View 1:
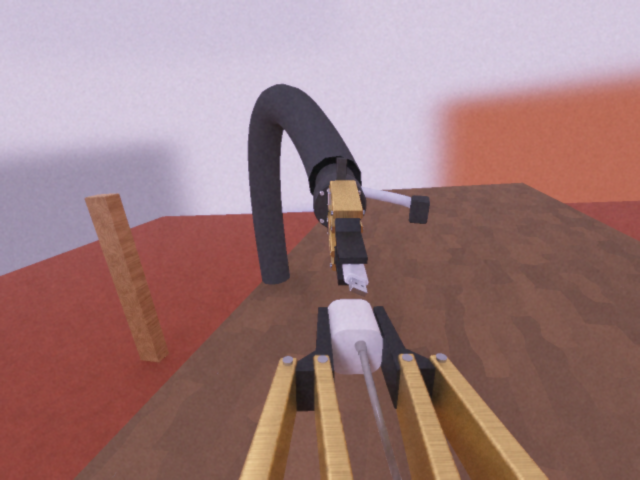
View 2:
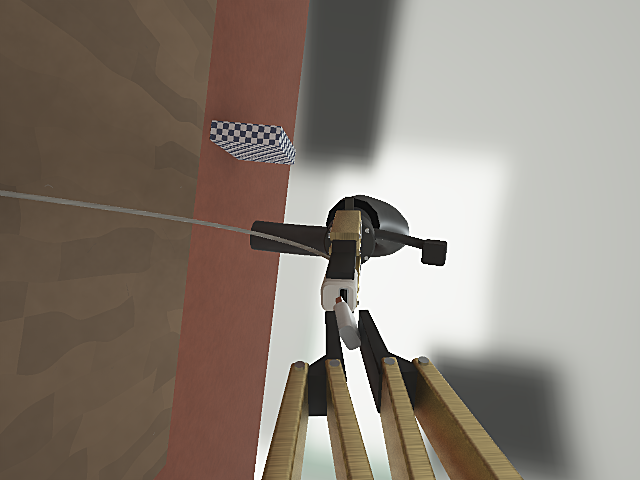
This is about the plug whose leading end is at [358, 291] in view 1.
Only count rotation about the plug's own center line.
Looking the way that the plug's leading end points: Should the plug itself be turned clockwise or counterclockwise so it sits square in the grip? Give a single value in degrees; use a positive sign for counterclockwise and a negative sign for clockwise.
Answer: -28

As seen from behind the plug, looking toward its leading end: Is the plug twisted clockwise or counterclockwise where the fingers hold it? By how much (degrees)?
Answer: 28° counterclockwise
